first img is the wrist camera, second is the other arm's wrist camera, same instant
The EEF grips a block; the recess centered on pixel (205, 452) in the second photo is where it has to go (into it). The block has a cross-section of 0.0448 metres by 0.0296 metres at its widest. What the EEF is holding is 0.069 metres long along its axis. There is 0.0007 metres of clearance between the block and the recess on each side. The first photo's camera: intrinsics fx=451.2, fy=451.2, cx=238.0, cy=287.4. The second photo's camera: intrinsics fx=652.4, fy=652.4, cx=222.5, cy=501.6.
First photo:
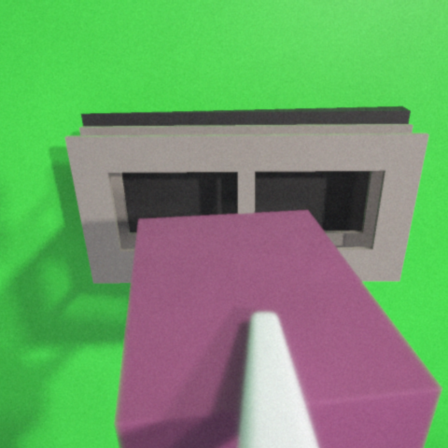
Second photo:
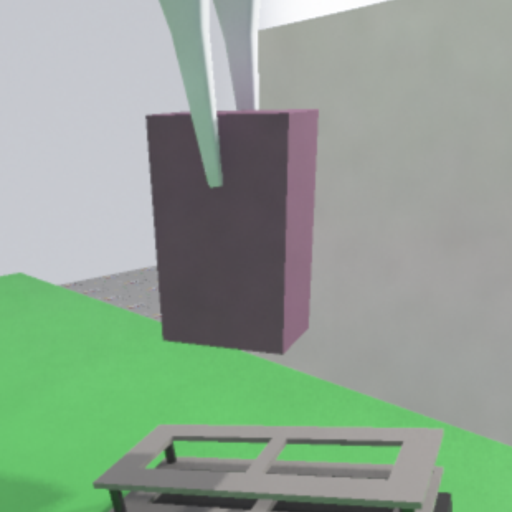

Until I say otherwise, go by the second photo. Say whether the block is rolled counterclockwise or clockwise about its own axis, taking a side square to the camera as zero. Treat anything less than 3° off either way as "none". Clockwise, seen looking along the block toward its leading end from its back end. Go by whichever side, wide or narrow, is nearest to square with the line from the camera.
Clockwise
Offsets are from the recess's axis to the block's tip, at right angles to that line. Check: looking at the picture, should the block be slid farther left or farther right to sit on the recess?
Farther left
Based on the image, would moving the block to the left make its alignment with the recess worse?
No
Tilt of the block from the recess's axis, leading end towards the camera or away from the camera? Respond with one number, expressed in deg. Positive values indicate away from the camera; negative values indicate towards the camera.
4.2
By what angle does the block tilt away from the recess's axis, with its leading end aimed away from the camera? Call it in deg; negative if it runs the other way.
4.2
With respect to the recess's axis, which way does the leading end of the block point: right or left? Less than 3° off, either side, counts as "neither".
Left
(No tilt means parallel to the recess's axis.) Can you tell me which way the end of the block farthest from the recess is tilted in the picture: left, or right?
Right
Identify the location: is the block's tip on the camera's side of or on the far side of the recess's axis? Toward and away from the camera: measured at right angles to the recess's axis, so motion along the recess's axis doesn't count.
Camera's side
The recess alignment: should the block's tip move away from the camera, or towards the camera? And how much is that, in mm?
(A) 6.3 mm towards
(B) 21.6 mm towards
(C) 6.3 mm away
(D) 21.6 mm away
C
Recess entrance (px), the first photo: (176, 213)
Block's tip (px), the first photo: (225, 263)
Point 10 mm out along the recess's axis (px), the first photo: (172, 223)
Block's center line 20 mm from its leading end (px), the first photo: (235, 302)
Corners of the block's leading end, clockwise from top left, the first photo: (138, 218), (307, 209), (300, 302), (150, 314)
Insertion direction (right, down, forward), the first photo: [0.00, -0.51, 0.86]
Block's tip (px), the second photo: (236, 334)
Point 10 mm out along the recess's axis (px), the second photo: (201, 429)
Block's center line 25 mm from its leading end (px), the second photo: (235, 262)
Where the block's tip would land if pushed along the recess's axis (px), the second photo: (253, 451)
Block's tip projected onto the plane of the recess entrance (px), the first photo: (228, 206)
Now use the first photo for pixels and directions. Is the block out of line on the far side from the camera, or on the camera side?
On the camera side, 7.1 mm.
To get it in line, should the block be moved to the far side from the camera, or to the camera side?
To the far side from the camera, 7.1 mm.
